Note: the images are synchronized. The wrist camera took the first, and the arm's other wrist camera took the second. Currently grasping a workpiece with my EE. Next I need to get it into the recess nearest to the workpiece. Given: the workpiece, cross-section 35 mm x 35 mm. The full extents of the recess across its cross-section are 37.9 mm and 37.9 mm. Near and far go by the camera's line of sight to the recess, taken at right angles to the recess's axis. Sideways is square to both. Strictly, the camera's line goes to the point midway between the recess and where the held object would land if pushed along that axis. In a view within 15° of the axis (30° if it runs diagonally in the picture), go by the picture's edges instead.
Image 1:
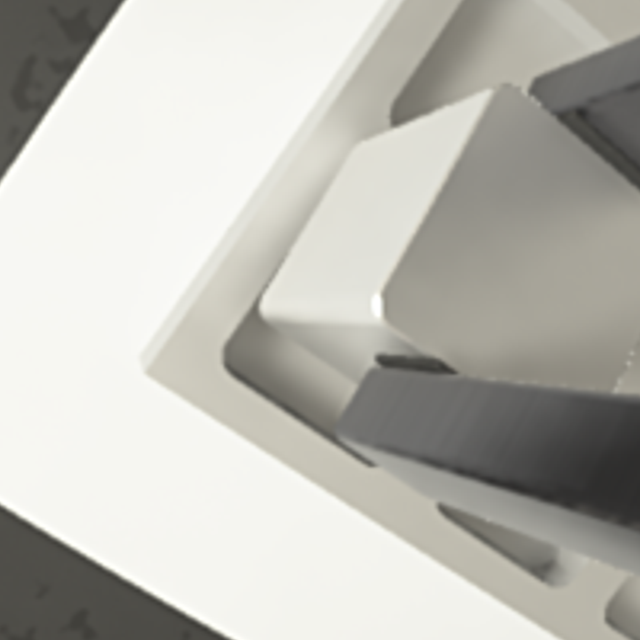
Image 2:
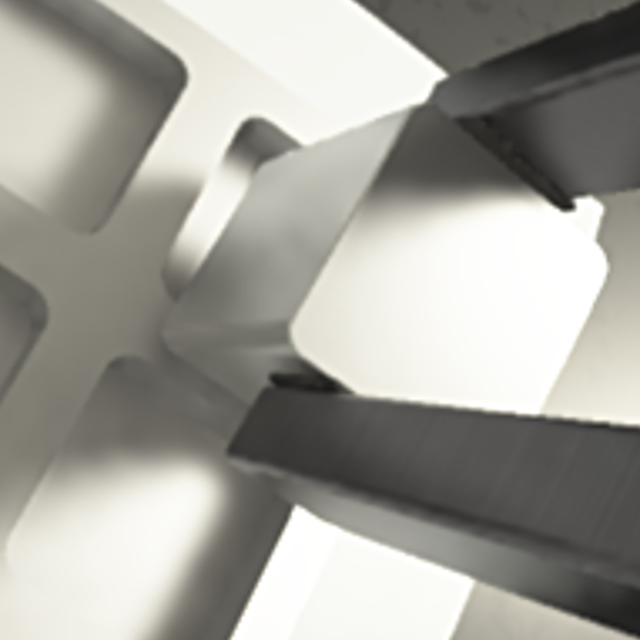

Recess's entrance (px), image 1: (364, 331)
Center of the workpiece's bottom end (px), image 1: (392, 281)
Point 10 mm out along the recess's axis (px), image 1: (382, 345)
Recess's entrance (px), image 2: (295, 256)
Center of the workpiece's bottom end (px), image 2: (300, 306)
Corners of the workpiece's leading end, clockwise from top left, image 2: (268, 151), (430, 276), (327, 459), (153, 339)
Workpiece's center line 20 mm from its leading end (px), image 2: (358, 303)
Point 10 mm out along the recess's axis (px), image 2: (326, 239)
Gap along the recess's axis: 4.5 mm
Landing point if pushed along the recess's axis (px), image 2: (286, 312)
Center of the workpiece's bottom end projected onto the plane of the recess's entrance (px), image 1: (384, 277)
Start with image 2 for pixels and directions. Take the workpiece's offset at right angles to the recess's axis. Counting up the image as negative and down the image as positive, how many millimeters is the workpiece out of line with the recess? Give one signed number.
+7.4 mm
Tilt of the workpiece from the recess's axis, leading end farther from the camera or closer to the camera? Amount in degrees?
10.0° farther
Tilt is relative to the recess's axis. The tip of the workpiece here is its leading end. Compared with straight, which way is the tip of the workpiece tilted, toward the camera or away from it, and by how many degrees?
Away from the camera, 10.0°
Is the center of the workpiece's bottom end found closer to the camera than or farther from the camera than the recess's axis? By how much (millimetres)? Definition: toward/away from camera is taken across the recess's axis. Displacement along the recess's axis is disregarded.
6.5 mm closer
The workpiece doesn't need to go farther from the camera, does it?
Yes, it does.
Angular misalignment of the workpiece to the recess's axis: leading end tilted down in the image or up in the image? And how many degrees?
8.4° up
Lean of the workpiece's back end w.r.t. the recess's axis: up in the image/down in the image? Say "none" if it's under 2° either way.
Down
